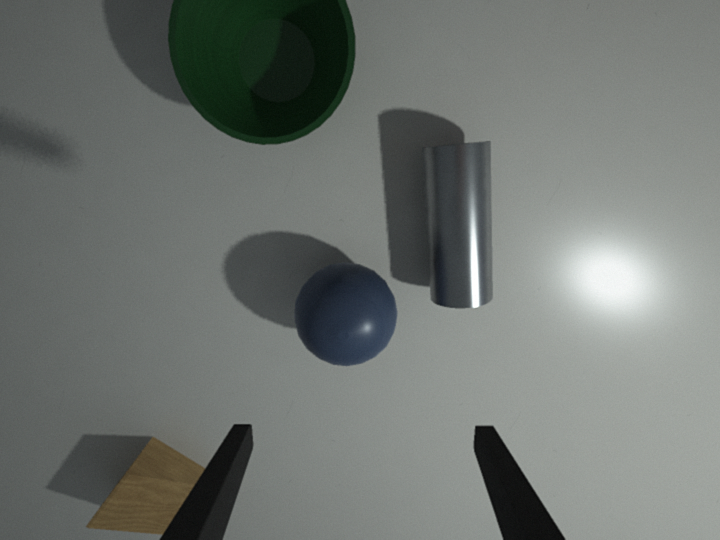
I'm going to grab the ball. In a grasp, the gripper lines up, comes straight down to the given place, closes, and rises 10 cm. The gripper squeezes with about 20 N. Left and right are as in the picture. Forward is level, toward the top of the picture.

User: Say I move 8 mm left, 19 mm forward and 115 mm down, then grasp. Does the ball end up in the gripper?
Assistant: No
